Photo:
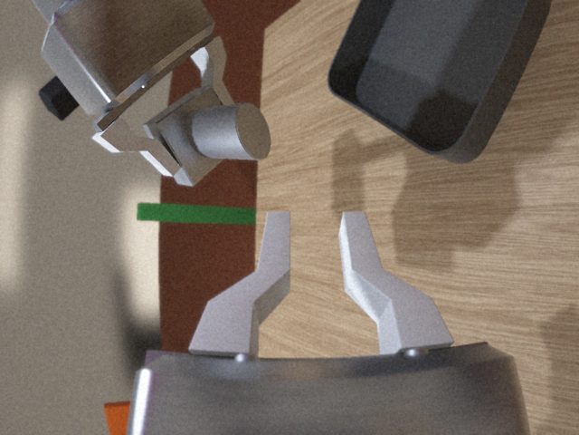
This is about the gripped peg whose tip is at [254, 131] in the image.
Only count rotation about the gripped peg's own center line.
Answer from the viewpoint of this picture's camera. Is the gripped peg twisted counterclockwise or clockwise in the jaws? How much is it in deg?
clockwise, 7.5 degrees
